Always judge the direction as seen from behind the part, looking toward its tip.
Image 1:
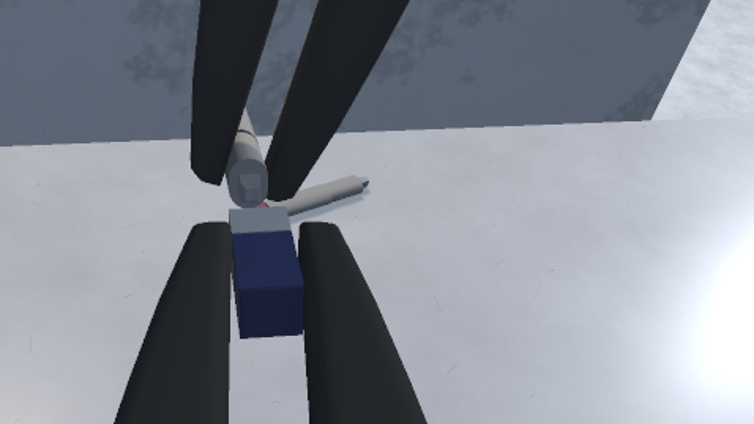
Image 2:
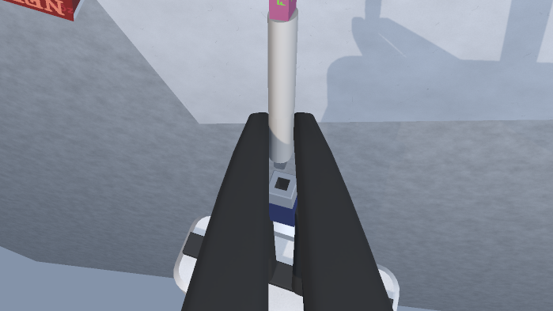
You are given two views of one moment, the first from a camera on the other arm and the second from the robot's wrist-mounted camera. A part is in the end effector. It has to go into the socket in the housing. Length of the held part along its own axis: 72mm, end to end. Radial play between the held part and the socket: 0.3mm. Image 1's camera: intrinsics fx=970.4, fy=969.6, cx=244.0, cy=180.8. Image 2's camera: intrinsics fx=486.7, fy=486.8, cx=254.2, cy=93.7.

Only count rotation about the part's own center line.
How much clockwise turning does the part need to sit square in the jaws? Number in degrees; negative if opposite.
-17
